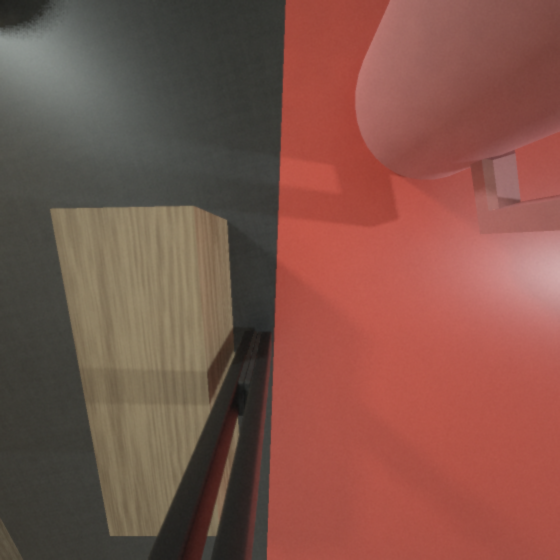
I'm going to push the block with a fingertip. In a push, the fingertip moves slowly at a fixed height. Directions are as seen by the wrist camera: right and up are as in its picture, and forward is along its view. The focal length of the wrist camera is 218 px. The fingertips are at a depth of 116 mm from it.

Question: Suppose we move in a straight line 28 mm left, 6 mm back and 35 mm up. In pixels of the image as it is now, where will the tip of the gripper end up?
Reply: (202, 275)

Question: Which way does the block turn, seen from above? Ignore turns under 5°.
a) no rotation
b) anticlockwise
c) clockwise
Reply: b
